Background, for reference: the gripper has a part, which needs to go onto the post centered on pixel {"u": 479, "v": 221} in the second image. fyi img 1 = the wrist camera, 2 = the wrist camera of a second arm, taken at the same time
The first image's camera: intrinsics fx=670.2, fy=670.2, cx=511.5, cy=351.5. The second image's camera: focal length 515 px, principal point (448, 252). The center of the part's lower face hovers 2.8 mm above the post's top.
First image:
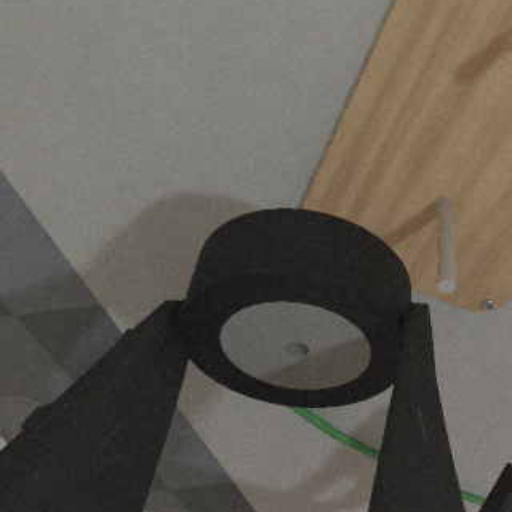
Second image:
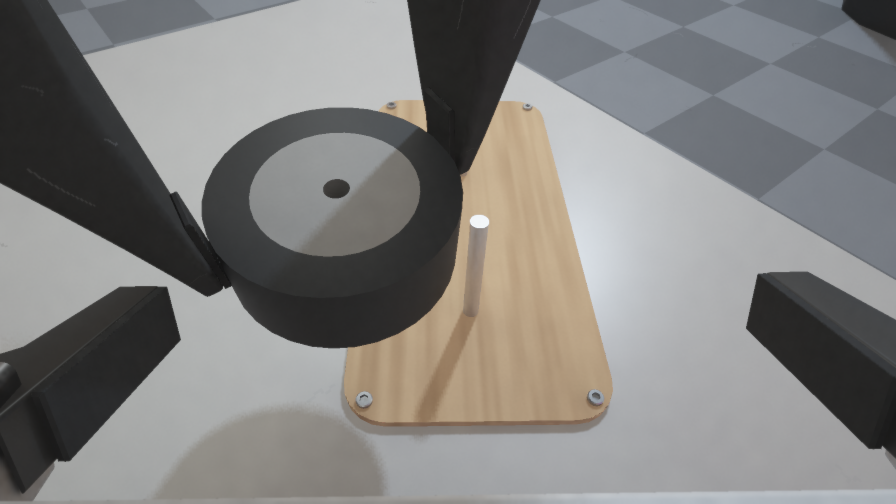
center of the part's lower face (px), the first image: (308, 284)
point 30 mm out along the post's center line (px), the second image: (491, 104)
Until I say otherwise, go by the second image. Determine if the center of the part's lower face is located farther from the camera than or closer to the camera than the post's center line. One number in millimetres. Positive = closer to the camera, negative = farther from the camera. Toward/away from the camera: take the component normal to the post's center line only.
10.3
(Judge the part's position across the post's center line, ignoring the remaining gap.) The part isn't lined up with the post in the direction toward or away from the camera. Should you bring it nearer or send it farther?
Farther
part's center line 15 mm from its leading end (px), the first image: (299, 337)
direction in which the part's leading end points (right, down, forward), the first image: [-0.05, -0.80, 0.60]
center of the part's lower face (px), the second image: (346, 249)
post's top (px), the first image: (446, 286)
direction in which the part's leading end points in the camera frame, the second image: [-0.06, 0.59, 0.80]
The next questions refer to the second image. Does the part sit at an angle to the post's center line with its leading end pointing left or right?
left
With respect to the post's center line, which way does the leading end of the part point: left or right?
left
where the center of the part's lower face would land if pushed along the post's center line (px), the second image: (347, 258)
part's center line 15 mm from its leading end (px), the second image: (338, 200)
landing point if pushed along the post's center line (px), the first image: (310, 276)
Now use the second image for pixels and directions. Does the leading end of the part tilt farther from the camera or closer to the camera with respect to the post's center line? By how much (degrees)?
farther, 6°
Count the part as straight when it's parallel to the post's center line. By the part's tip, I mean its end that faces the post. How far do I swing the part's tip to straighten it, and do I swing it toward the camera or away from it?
6°, toward the camera
